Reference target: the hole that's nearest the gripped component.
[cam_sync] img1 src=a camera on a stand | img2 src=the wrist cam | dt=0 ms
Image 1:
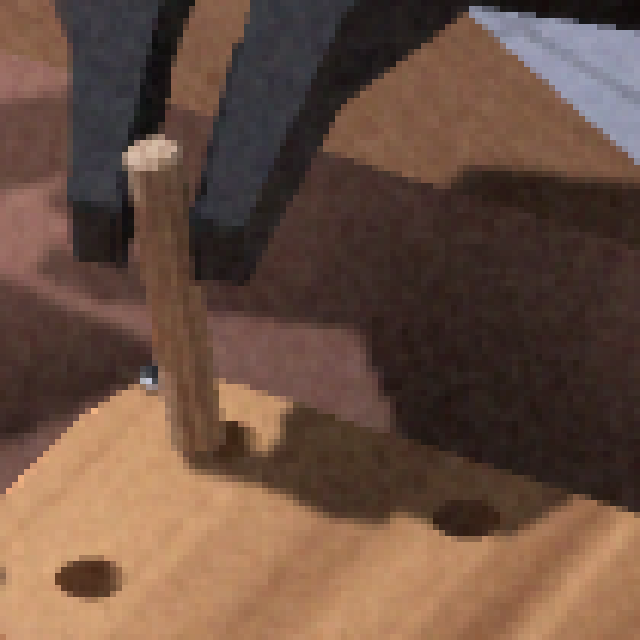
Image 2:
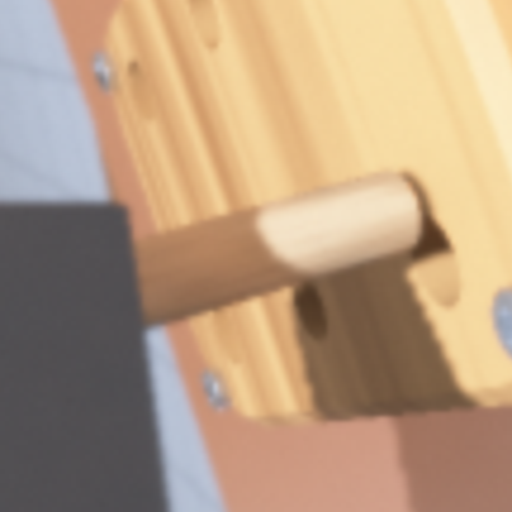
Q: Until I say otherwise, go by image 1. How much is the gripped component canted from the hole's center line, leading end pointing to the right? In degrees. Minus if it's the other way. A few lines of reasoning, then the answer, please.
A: Leading end at (198, 444)
30 mm back along its center line: (158, 185)
If it were straight, that would be at (197, 189)
The difference has a component of 39.5 px to the left
At about 10.38 px/mm, that's 39.5 / 10.38 = 3.8 mm
Its back end leans asin(3.8 / 30) = 7° that way, so its leading end points to the right
So: 7

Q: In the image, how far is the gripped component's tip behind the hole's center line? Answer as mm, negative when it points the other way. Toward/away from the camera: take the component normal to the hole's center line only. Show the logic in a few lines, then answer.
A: Image 1: leading end at (198, 444), hole at (227, 440)
Image 2: leading end at (402, 208), hole at (434, 260)
Let g be the gap along the axis, d the offset away from image 1's camera, and s the offset to the right in image 1
s ≈ -2.9 mm
In image 1 it looks -0.5 mm out along the axis: 0.82 g + 0.57 d = -0.5
In image 2 it looks -3.9 mm across the axis (down is positive): 0.87 d + 0.49 s = -3.9
Solving: g = 1.4 mm, d = -2.8 mm
So: -2.8

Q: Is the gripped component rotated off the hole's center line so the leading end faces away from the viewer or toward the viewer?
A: toward

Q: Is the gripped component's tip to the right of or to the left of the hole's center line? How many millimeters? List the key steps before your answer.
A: Leading end at (198, 444), hole at (227, 440)
Gap along the axis ≈ 1.5 mm
Pushed straight in, it lands at (198, 457)
Its miss has a component of 28.8 px to the left
Scale that way ≈ 10.04 px/mm
Offset = 28.8 / 10.04 = 2.9 mm
So: 2.9 mm left
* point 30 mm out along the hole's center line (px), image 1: (227, 185)
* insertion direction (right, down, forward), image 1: [-0.05, 0.77, 0.64]
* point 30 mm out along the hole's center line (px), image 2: (18, 407)
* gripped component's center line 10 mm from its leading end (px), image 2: (275, 246)
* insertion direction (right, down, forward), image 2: [0.94, -0.30, 0.16]
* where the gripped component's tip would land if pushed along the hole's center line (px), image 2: (421, 202)

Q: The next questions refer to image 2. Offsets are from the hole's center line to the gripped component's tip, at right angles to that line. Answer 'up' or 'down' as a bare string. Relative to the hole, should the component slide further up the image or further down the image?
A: down

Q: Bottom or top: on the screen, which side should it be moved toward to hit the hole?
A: bottom
